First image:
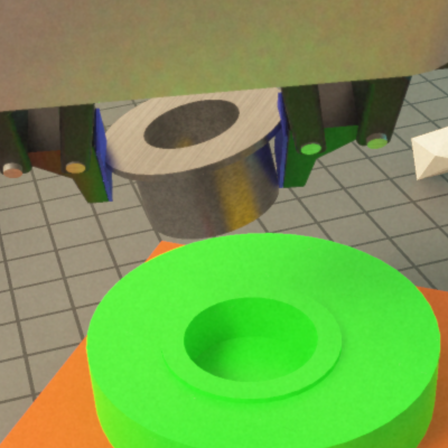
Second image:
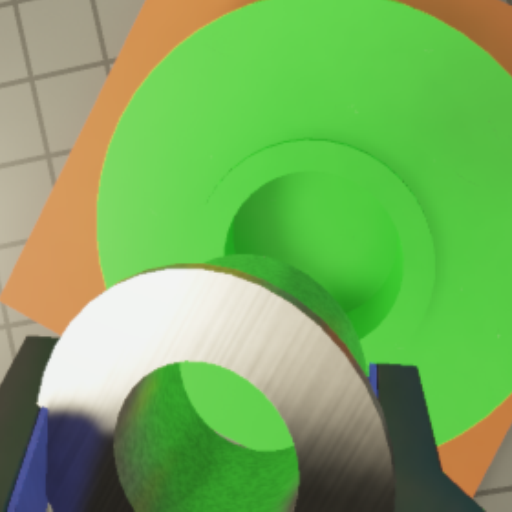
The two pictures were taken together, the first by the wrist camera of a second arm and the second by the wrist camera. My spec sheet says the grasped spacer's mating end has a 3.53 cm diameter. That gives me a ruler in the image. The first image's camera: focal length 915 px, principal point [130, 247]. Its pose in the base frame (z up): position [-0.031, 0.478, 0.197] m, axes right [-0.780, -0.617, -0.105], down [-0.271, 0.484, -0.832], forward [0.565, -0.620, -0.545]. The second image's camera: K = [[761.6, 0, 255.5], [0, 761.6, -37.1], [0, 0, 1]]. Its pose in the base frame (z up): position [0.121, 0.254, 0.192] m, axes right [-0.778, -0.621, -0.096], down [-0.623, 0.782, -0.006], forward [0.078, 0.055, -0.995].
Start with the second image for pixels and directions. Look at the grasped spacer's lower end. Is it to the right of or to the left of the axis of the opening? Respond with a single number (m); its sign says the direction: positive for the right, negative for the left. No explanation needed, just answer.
-0.0081
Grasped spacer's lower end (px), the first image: [212, 199]
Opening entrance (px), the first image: [250, 337]
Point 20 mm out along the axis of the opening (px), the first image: [247, 280]
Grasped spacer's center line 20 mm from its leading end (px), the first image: [193, 133]
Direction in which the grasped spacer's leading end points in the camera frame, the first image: [0.29, 0.81, 0.52]
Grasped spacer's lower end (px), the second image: [254, 369]
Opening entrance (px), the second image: [312, 260]
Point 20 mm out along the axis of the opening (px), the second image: [310, 301]
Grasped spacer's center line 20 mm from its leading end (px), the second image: [210, 446]
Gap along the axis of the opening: 0.0465 m
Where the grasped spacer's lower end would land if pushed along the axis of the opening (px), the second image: [275, 256]
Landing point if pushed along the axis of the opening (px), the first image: [221, 337]
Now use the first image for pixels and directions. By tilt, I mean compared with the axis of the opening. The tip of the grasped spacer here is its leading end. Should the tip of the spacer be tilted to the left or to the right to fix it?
The tip should be tilted to the left.
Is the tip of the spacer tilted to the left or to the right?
The tip is tilted to the right.
